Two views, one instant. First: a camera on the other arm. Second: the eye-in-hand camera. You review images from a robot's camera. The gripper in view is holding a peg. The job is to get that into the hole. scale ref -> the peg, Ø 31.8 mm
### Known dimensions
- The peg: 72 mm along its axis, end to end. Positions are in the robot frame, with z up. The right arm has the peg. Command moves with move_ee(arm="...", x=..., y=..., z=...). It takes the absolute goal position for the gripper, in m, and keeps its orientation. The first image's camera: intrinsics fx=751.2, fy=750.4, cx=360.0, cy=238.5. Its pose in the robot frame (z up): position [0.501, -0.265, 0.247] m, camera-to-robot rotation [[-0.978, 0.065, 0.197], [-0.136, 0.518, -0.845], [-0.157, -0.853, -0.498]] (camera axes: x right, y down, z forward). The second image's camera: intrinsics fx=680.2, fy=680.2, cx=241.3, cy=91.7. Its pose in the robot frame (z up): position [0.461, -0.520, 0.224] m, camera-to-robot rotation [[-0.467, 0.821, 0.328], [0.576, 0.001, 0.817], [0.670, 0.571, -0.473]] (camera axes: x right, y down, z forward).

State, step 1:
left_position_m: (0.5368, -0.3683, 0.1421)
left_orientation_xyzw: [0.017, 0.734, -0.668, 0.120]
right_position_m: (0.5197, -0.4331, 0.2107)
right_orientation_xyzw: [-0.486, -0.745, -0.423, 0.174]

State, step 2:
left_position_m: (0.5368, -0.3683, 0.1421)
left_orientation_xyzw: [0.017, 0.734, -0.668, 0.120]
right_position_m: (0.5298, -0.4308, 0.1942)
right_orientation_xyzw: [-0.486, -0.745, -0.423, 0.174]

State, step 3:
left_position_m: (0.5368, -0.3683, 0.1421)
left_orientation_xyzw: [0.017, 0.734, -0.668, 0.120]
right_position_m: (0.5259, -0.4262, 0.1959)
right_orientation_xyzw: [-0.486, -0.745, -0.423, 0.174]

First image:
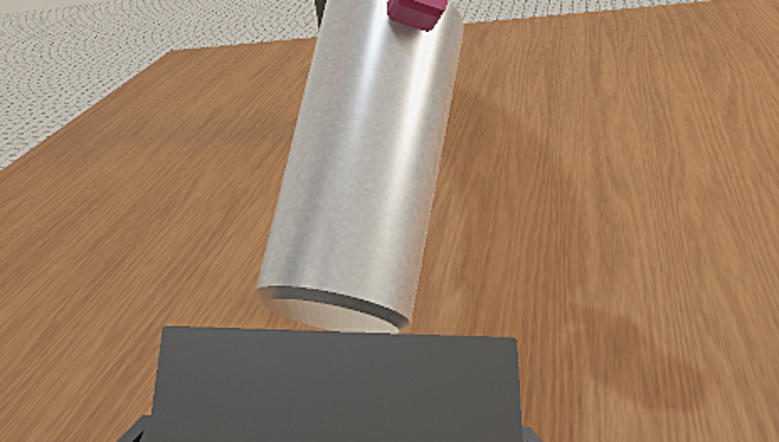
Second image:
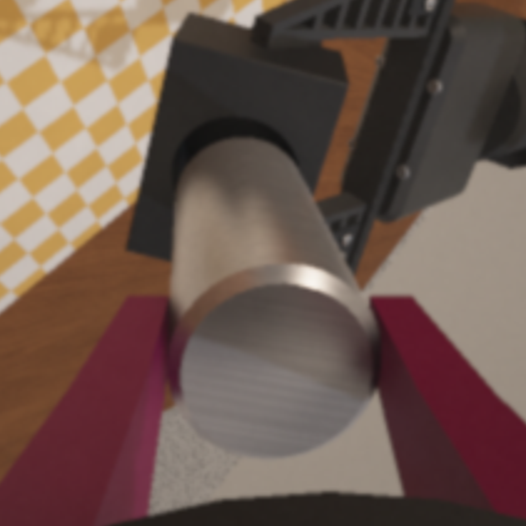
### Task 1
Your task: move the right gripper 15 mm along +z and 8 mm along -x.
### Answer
move_ee(arm="right", x=0.5179, y=-0.4262, z=0.2109)
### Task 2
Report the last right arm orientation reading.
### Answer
[-0.486, -0.745, -0.423, 0.174]
